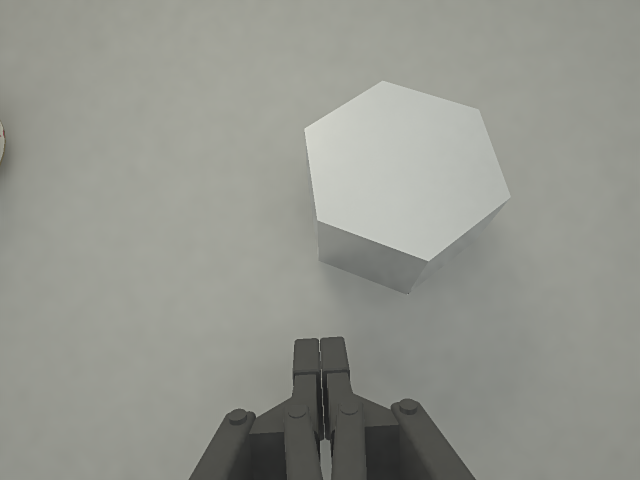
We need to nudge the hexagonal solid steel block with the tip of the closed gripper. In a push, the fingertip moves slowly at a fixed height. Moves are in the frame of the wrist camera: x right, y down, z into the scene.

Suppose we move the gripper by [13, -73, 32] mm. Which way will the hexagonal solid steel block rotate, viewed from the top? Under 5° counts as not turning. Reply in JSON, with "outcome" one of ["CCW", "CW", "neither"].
{"outcome": "CW"}
